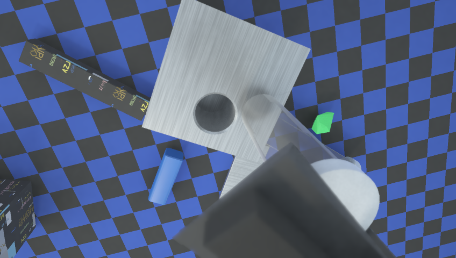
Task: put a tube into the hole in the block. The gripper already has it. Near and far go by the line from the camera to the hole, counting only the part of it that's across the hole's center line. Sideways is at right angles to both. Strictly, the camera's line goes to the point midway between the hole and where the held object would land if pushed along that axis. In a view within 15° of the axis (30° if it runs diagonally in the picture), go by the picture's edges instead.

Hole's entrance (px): (215, 114)
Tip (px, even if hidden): (261, 113)
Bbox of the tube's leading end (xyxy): [243, 95, 279, 130]
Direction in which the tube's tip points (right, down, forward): [-0.13, -0.36, 0.92]
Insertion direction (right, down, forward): [-0.11, -0.36, 0.93]
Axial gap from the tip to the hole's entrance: 10 mm
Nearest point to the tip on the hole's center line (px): (216, 119)
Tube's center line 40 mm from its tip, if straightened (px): (277, 137)
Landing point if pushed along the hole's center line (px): (258, 108)
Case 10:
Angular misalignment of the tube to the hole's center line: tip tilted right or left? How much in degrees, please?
Left, 1 degree
